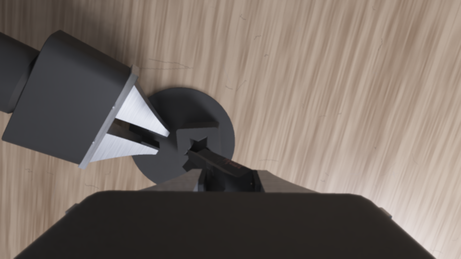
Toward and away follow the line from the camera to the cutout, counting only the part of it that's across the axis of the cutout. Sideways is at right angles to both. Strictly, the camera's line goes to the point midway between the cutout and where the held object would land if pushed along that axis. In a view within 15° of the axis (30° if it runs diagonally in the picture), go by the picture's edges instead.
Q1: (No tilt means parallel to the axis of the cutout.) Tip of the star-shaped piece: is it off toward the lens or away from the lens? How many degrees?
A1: Away from the lens, 16°
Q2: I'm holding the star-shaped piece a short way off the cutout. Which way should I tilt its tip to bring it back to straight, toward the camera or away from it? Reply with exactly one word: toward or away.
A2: toward
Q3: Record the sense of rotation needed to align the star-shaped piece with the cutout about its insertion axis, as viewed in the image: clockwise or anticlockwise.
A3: anticlockwise
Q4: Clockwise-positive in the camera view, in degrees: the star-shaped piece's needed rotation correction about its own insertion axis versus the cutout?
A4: -4°
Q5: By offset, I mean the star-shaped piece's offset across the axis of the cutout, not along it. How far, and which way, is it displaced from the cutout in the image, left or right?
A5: 2.1 mm right
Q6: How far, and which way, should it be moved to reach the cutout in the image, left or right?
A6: 2.1 mm left
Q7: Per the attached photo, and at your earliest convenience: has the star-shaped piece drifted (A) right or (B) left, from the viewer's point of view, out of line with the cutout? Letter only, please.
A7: A
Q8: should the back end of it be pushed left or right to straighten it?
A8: left
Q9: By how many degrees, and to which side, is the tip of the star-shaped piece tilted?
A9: 14° to the left
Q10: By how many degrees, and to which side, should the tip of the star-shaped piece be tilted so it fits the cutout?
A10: 14° to the right
